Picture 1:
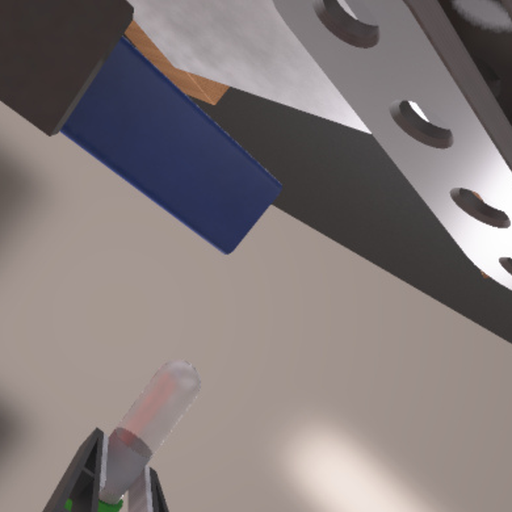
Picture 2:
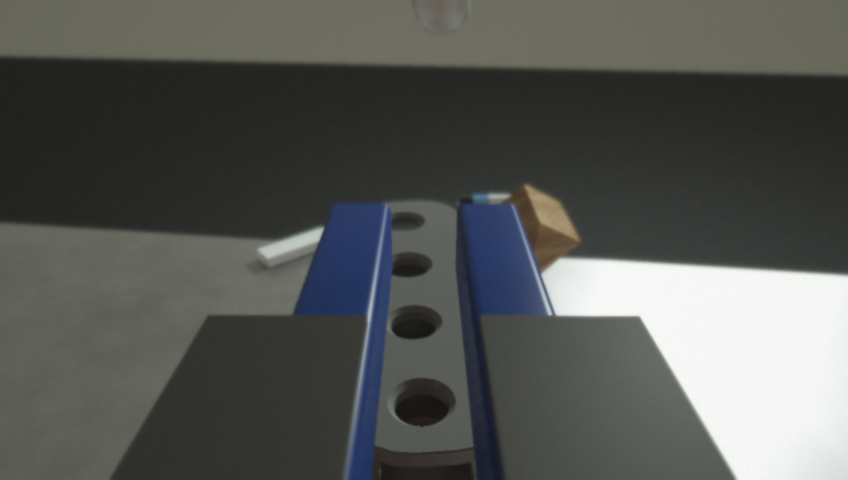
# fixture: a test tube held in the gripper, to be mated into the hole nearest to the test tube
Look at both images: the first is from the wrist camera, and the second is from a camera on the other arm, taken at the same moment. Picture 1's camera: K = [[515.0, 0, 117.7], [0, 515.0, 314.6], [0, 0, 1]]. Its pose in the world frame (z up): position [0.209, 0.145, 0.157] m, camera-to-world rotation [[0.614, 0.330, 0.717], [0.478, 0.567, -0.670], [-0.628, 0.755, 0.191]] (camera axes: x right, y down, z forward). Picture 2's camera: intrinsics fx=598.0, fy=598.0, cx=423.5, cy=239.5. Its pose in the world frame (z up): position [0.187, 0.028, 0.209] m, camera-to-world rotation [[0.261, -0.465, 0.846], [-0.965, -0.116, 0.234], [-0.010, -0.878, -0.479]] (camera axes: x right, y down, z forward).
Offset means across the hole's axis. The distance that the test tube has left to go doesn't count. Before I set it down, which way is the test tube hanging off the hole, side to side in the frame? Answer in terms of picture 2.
Right
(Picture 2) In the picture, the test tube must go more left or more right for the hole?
More left
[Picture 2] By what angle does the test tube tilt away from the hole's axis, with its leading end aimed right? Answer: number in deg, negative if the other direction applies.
6
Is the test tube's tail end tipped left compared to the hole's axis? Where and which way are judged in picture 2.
Yes
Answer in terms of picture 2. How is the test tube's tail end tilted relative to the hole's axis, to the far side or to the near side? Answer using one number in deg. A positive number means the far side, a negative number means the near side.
2
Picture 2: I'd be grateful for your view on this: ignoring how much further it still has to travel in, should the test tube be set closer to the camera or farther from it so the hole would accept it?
closer
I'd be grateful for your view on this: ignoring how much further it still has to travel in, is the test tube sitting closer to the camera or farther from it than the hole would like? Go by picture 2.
farther
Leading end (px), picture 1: (191, 364)
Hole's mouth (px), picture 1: (420, 124)
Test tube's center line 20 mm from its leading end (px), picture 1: (151, 419)
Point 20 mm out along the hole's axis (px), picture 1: (360, 191)
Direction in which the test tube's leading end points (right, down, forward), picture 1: [0.57, -0.81, -0.12]
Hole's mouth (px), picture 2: (413, 321)
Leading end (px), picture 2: (444, 34)
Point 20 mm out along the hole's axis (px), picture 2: (412, 264)
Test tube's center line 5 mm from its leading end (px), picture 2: (442, 12)
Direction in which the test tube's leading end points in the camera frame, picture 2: [0.11, 0.89, 0.45]
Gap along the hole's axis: 82.8 mm
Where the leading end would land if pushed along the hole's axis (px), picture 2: (442, 313)
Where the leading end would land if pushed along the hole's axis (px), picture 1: (399, 129)
